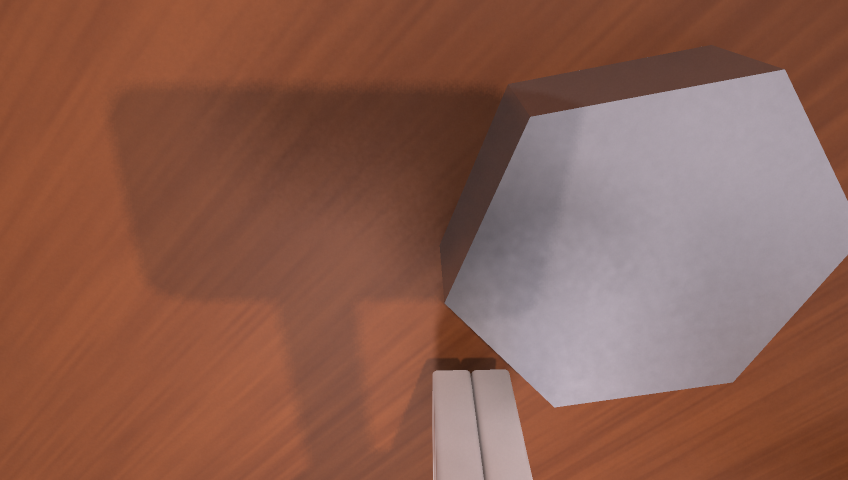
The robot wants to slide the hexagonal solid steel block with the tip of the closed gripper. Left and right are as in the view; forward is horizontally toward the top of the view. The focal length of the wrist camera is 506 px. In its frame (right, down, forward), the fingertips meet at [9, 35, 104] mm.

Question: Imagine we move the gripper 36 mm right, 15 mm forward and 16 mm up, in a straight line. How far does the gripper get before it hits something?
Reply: About 7 mm
